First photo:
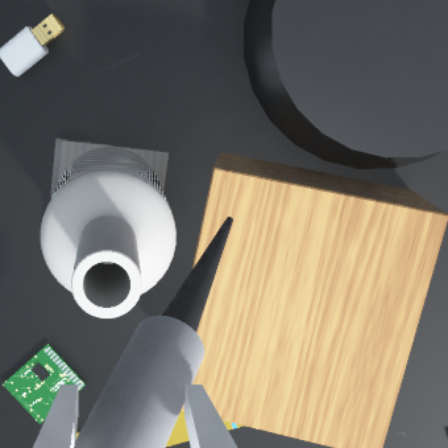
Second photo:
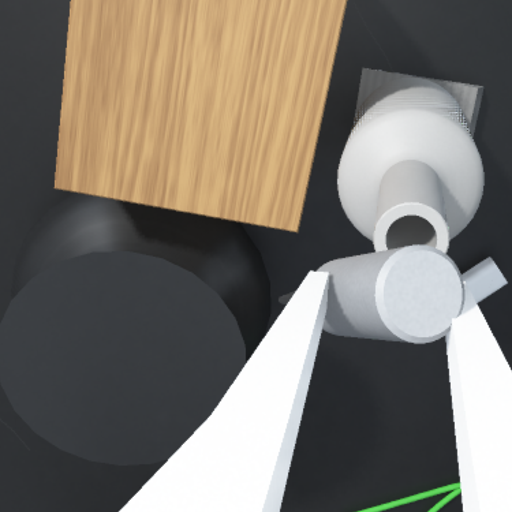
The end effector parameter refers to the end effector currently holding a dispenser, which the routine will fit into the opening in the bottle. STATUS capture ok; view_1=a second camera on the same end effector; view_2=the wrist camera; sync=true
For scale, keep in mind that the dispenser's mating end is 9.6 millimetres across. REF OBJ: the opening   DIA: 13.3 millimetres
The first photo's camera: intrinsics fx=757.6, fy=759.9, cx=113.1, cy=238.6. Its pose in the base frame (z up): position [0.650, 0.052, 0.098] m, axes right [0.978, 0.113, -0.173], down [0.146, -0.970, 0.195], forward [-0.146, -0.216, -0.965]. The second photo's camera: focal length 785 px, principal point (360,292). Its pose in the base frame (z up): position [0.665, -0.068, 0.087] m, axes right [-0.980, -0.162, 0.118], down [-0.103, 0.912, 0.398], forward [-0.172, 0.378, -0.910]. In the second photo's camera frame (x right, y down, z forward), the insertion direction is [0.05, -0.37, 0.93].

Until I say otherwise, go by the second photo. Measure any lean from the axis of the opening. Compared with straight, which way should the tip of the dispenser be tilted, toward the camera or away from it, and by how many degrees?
Toward the camera, 28°

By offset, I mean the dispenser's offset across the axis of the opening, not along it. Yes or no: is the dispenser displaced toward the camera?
No

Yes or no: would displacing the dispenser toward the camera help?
Yes

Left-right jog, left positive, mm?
-30 mm

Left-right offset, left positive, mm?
30 mm

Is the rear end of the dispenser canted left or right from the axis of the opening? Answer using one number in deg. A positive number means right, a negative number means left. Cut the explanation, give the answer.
18

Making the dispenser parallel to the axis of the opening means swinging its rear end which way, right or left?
Left
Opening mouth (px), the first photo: (106,284)
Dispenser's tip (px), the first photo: (229,219)
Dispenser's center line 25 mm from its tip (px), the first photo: (202,275)
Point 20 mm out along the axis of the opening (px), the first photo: (105,306)
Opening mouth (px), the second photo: (411,239)
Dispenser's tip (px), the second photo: (281,299)
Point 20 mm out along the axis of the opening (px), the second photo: (411,266)
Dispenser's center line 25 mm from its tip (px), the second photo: (308,298)
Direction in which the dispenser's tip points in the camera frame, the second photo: [-0.35, 0.02, 0.94]
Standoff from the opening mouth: 2 mm
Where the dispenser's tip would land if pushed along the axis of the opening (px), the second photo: (282,297)
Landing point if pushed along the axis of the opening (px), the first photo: (228,218)

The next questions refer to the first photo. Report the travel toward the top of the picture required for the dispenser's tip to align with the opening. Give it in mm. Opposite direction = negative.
-19

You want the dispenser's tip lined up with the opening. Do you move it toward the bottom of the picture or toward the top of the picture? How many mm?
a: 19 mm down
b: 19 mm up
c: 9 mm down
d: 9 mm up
a
